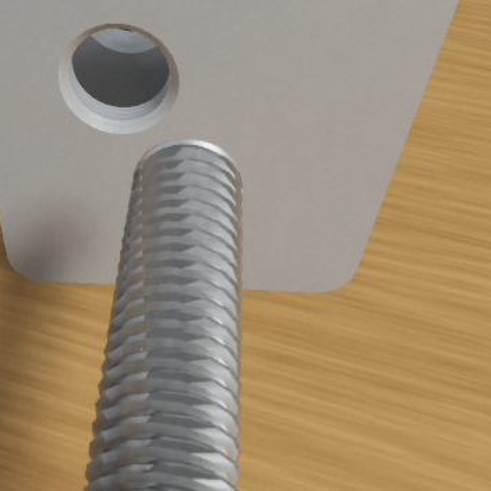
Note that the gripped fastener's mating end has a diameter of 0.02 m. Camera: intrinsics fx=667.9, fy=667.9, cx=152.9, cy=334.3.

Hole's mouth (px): (118, 82)
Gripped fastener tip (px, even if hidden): (187, 180)
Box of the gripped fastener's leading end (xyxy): [137, 138, 238, 218]
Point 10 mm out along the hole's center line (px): (115, 110)
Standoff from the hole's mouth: 32.1 mm
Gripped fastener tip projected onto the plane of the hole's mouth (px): (188, 80)
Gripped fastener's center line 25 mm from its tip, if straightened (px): (186, 284)

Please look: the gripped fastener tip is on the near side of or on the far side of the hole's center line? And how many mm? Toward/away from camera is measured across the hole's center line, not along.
1.6 mm to the near side

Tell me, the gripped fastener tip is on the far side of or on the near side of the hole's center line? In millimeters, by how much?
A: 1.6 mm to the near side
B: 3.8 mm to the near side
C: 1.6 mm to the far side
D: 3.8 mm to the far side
A

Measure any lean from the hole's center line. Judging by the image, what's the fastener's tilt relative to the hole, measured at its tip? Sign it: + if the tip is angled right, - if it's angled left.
3°

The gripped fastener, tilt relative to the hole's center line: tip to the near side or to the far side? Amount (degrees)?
1° to the near side
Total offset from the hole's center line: 14.5 mm
